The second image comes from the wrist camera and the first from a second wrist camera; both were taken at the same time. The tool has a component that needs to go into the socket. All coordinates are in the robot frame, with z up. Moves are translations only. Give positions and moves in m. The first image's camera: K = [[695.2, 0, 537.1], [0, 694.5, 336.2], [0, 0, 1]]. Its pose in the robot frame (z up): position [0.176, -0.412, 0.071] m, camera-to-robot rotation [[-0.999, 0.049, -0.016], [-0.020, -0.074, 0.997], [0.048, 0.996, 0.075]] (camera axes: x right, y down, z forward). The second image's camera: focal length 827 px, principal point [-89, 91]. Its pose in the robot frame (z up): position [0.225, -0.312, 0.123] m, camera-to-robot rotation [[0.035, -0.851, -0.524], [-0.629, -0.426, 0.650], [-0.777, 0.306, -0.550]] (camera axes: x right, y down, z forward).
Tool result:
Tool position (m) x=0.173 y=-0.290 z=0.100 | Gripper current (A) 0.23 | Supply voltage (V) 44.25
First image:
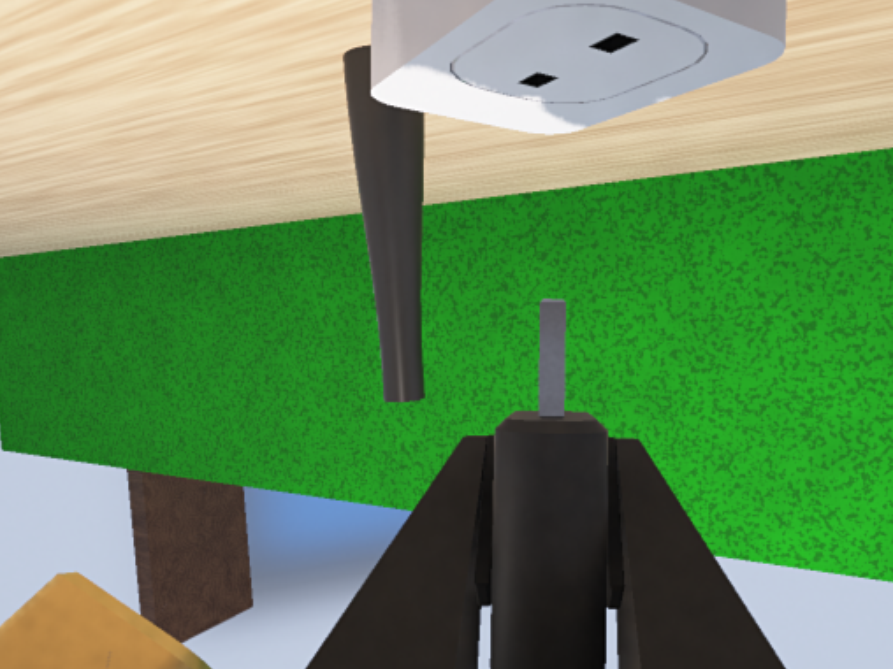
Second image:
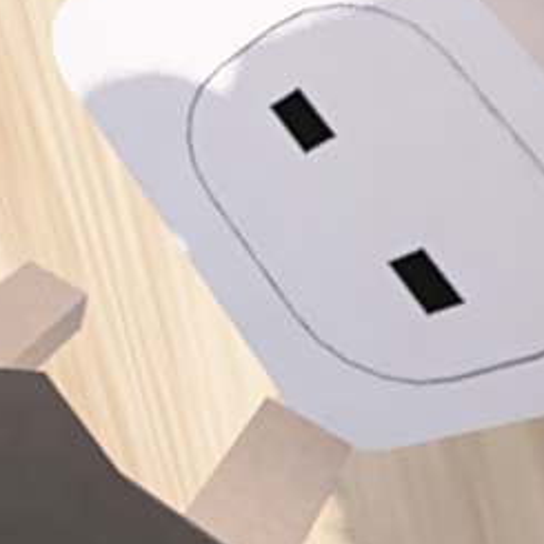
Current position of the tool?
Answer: x=0.173 y=-0.290 z=0.100
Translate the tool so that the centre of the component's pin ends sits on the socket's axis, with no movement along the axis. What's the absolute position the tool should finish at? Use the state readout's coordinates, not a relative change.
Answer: x=0.170 y=-0.289 z=0.100
